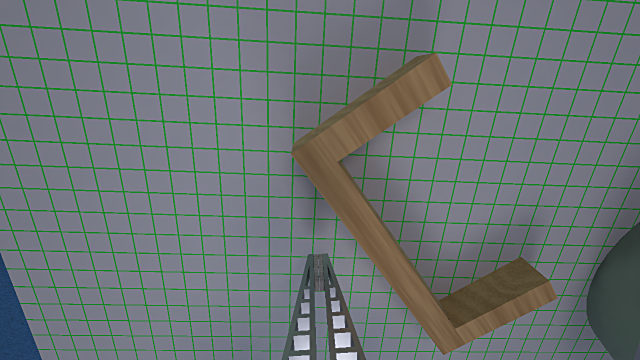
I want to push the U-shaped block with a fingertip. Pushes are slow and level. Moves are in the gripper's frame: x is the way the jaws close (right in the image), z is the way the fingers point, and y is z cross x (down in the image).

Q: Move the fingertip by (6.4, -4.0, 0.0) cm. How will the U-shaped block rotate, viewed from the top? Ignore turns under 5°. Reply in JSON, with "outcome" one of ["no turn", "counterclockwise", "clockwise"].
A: {"outcome": "clockwise"}

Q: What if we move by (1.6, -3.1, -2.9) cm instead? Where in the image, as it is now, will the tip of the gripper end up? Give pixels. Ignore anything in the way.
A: (353, 237)

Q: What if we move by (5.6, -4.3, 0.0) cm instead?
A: (420, 184)

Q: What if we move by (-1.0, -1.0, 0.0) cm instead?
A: (298, 245)
